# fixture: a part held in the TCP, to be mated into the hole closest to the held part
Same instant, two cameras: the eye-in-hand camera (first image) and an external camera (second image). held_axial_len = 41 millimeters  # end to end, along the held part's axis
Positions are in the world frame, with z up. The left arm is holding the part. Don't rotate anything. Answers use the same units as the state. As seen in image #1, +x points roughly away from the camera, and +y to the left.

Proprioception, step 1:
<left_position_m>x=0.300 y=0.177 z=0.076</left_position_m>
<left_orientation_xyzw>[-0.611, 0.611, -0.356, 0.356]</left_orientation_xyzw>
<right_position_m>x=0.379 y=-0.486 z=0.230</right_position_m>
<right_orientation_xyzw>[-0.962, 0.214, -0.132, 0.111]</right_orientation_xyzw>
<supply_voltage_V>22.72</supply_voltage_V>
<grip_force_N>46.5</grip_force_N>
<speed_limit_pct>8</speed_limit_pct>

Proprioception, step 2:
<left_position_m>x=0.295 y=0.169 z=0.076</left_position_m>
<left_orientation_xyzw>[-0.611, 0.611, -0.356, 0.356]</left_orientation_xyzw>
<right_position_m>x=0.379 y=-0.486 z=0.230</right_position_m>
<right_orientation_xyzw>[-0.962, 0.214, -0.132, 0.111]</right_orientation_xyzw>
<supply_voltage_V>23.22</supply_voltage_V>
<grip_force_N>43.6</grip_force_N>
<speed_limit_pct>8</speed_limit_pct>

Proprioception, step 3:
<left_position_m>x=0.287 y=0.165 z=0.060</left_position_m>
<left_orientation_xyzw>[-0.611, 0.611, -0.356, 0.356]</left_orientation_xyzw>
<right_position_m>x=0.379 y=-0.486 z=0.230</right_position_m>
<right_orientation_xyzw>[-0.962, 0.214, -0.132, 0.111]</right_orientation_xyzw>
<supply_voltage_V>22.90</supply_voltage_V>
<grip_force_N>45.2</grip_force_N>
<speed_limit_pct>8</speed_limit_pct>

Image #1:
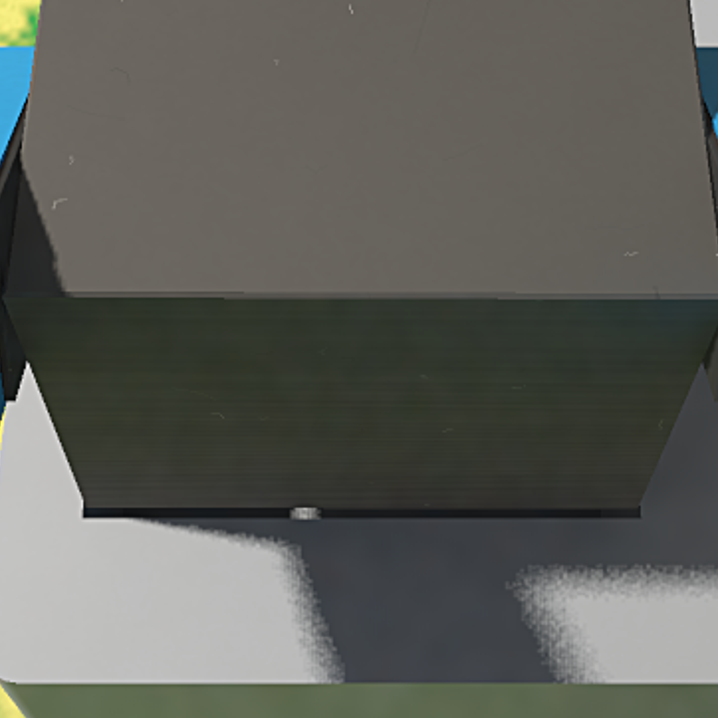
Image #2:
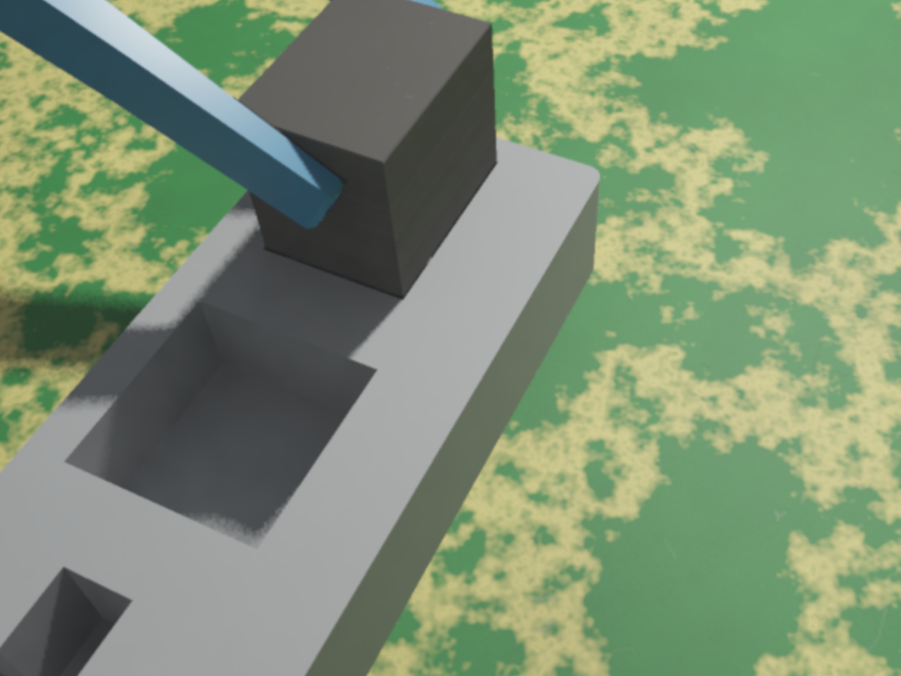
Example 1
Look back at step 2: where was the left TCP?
x=0.295 y=0.169 z=0.076
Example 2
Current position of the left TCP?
x=0.287 y=0.165 z=0.060
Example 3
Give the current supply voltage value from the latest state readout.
22.90 V
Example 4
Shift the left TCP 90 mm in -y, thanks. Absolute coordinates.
x=0.287 y=0.075 z=0.060
